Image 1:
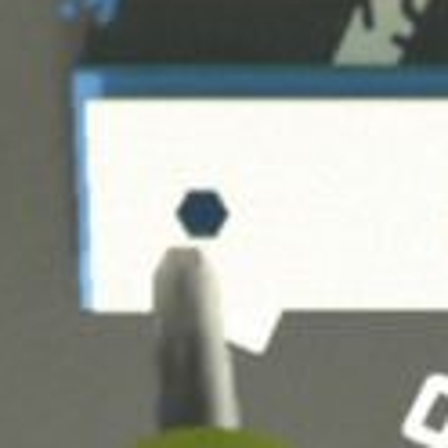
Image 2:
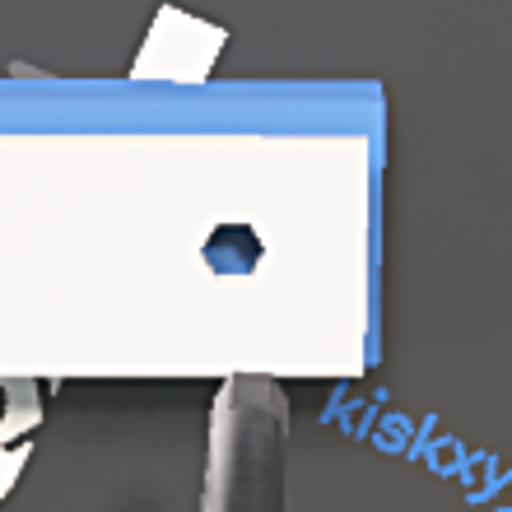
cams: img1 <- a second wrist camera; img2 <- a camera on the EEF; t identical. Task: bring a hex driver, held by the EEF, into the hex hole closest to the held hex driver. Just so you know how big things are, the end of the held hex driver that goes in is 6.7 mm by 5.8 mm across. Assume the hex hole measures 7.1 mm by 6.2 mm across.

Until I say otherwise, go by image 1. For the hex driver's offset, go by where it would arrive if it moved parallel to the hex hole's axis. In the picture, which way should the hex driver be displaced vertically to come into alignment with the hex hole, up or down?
Down

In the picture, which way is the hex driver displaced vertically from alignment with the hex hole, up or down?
Up

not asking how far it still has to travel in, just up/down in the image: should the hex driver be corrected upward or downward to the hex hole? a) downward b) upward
a

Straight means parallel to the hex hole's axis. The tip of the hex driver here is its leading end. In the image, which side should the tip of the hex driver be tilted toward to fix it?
Right

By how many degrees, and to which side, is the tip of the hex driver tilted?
3° to the left

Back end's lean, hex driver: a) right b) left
a

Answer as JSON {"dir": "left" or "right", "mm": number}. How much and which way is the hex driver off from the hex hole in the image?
{"dir": "left", "mm": 1.3}

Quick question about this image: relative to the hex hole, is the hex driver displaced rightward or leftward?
It's displaced leftward.

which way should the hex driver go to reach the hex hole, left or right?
right
